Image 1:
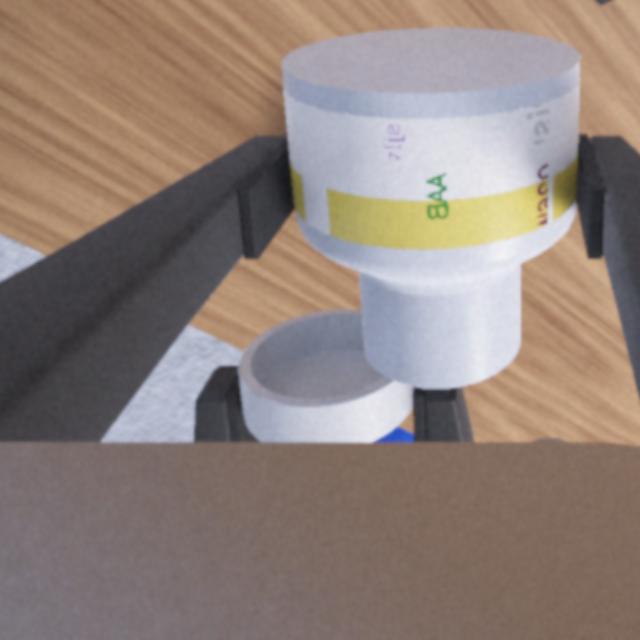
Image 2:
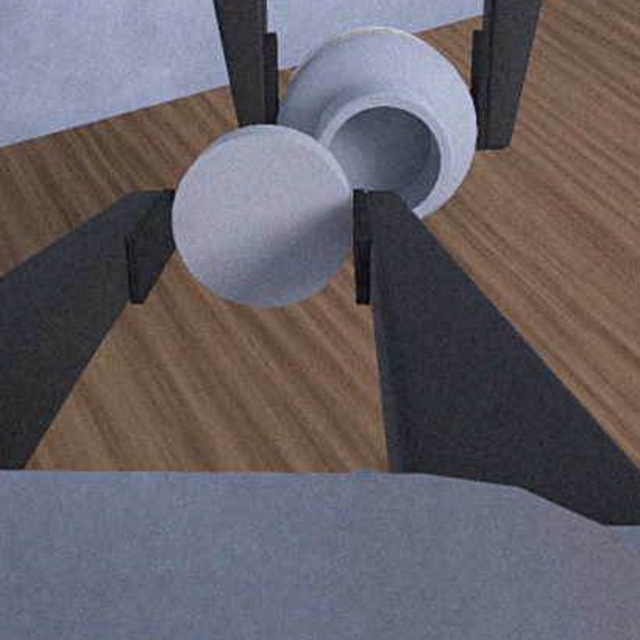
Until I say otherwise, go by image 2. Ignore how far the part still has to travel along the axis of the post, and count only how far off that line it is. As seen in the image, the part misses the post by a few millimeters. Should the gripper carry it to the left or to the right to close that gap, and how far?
To the right, 25.5 mm
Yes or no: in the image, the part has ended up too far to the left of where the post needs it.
Yes
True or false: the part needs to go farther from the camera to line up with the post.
False
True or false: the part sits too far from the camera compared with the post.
True
